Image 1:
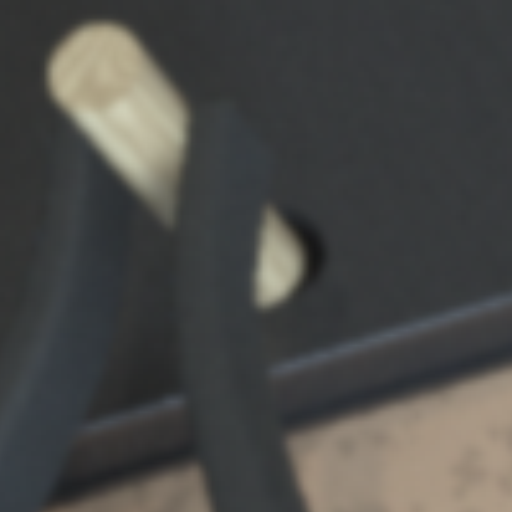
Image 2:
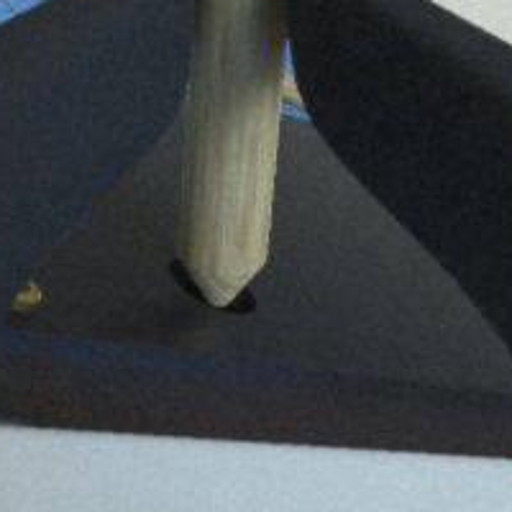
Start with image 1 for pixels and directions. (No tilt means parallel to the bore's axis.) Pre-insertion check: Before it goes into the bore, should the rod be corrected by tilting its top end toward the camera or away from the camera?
Its top end should be tilted 5° away from the camera.
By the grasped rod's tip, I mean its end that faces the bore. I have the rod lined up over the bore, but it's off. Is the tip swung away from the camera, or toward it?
Away from the camera.
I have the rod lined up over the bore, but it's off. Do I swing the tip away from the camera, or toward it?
Toward the camera.
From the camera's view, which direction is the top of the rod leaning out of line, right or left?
Left
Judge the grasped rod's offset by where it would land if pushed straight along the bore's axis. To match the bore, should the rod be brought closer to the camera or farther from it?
Farther
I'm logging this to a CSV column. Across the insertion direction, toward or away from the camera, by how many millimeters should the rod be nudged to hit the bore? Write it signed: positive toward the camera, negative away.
-5
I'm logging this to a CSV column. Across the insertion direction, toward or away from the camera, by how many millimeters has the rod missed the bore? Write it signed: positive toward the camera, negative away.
5
